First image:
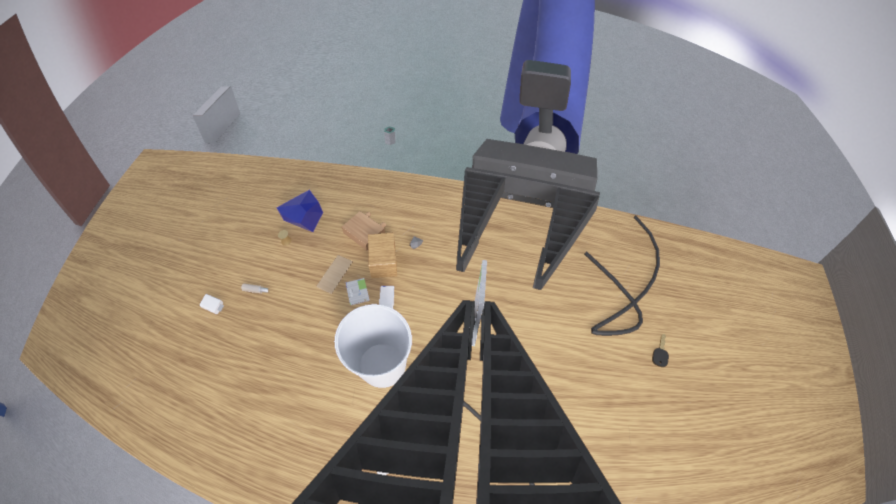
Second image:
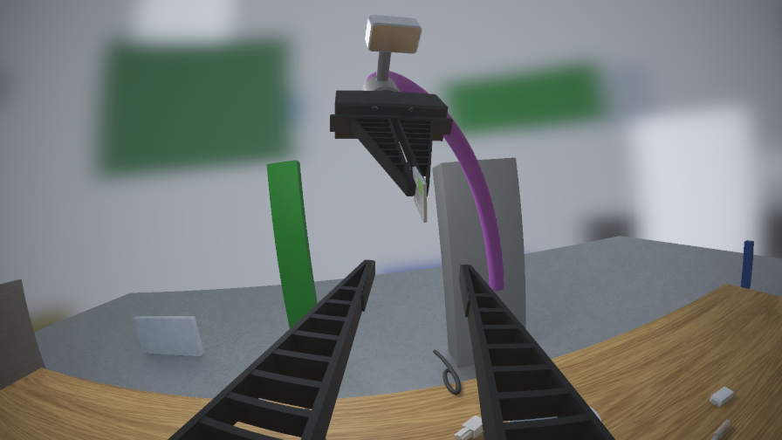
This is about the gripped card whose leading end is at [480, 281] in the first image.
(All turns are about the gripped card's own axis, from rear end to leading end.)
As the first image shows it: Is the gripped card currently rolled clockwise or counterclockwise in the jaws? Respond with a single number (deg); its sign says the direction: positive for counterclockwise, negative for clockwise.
-7
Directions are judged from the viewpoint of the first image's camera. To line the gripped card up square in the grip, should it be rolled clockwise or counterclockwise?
counterclockwise
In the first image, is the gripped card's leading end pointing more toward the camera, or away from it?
away
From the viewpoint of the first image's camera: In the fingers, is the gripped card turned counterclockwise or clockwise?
clockwise
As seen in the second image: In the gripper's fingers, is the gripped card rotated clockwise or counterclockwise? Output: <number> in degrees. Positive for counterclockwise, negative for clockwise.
7
